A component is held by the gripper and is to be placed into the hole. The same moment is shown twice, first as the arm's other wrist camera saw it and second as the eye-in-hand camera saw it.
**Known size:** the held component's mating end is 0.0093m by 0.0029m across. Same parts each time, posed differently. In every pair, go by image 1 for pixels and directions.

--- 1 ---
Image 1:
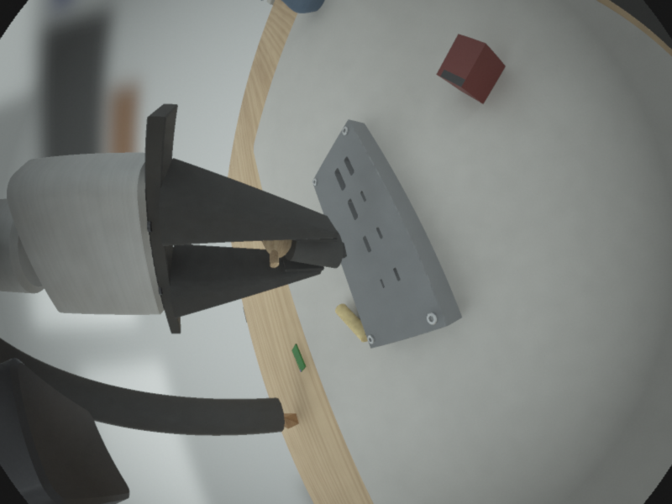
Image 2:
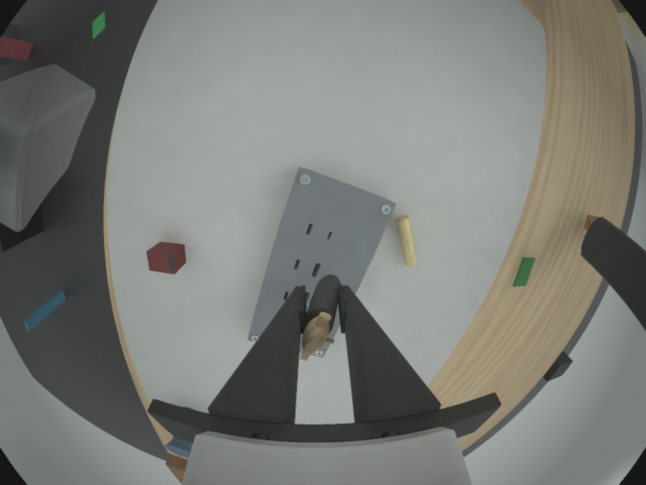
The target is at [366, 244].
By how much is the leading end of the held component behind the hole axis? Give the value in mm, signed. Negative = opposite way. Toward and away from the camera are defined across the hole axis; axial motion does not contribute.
8
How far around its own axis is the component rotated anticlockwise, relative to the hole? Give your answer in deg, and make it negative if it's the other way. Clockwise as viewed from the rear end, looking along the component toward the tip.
1.8
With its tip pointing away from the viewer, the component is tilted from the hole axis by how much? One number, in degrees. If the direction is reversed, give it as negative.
6.5
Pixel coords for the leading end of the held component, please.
[344, 250]

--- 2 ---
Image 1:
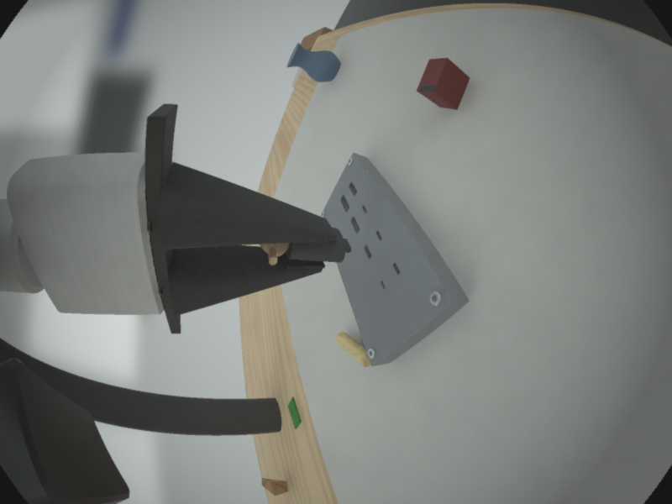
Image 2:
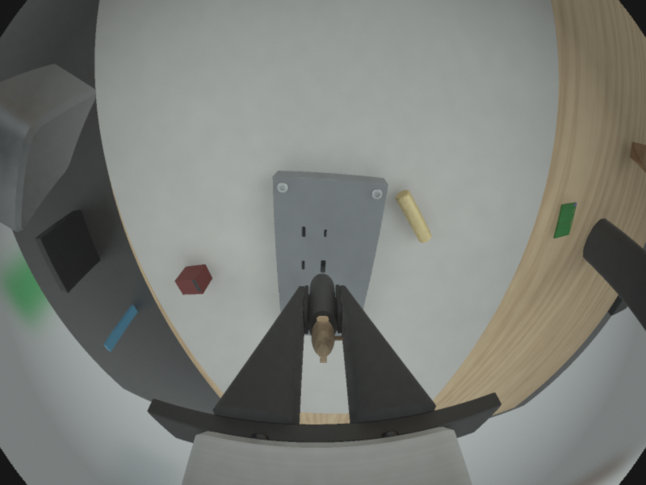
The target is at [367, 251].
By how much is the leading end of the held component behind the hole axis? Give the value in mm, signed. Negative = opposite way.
2
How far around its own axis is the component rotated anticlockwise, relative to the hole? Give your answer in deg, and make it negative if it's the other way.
3.8
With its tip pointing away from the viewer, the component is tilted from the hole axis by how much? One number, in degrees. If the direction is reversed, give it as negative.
-1.7
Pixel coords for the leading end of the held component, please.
[348, 245]

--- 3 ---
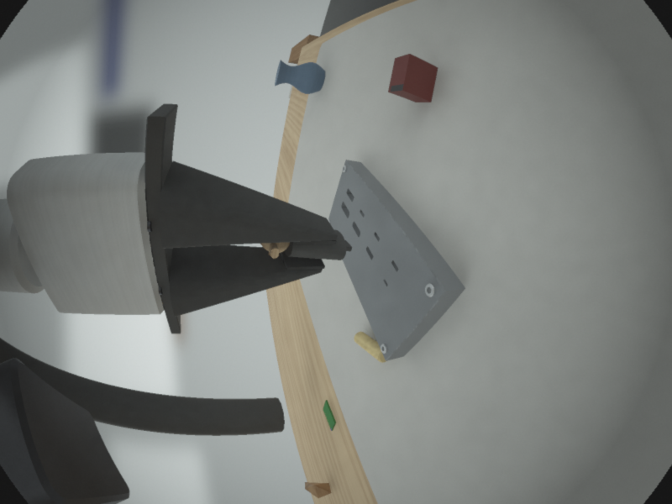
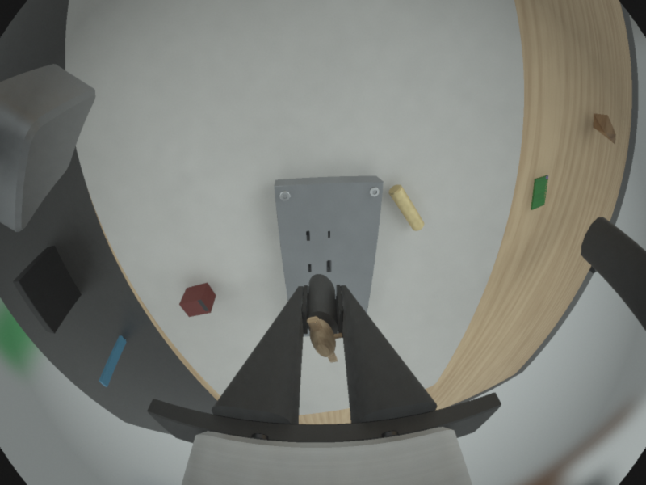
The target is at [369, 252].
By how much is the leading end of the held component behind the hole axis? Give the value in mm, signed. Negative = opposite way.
-5
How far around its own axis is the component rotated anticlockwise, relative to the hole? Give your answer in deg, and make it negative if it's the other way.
14.4
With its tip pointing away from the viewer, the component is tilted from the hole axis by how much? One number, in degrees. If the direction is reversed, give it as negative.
4.3
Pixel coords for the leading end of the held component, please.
[348, 245]
